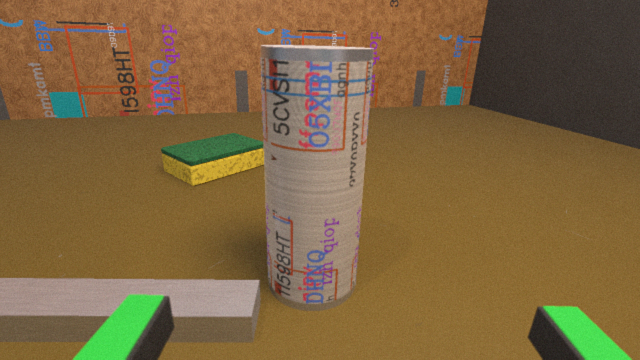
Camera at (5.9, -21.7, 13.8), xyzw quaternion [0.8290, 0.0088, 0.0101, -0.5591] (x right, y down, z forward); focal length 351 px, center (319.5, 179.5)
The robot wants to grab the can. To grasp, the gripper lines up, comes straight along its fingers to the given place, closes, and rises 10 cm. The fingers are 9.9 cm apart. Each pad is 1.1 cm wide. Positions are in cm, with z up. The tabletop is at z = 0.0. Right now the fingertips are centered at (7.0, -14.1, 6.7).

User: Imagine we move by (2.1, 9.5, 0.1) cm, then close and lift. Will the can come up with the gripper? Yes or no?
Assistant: No

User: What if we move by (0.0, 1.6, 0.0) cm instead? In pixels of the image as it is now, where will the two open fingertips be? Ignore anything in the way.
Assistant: (192, 275) and (504, 284)

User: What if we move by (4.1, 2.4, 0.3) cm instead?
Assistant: (321, 256) and (615, 264)

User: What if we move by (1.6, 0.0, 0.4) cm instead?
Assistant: (230, 300) and (594, 310)
